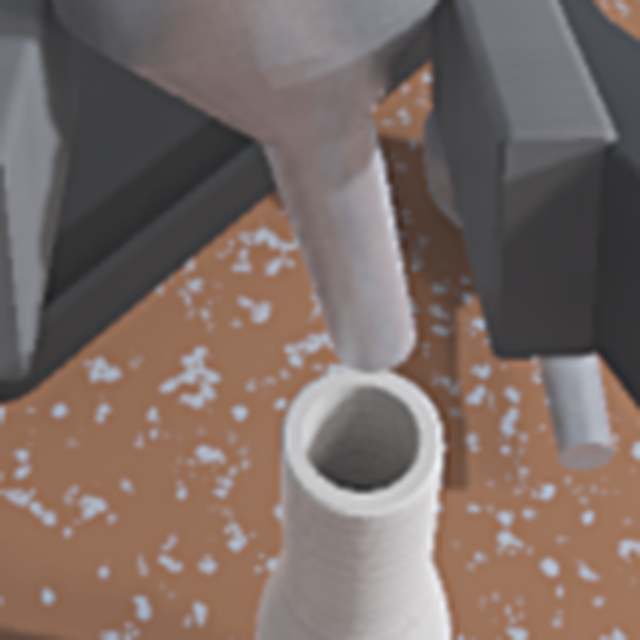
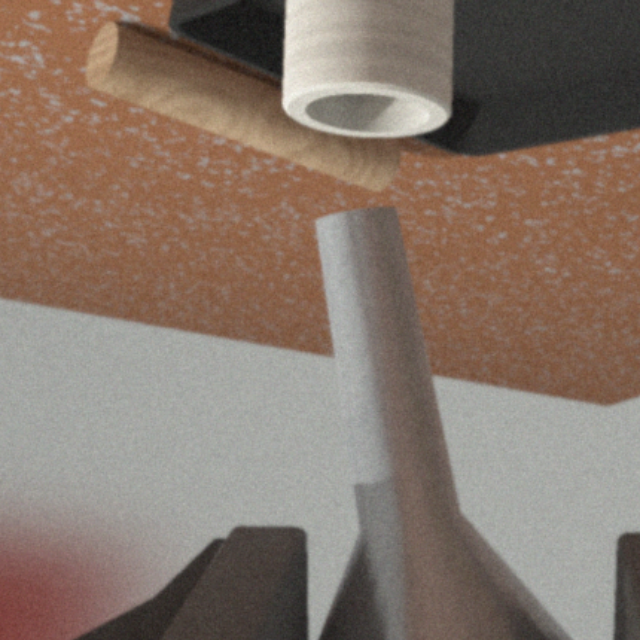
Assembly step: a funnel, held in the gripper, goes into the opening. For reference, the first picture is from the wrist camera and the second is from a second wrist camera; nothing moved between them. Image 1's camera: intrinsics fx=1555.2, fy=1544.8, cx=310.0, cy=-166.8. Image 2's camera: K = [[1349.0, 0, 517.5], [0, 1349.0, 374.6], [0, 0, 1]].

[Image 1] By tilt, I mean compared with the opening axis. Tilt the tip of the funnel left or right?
Left
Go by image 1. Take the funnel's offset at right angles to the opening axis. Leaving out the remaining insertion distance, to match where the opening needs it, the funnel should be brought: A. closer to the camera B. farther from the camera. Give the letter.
A
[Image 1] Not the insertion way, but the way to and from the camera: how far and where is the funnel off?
6 mm too far from the camera
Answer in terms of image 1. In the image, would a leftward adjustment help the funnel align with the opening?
Yes
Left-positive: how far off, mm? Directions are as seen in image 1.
-1 mm
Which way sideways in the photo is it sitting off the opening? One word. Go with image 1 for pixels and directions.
right
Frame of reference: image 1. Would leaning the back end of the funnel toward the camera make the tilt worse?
No
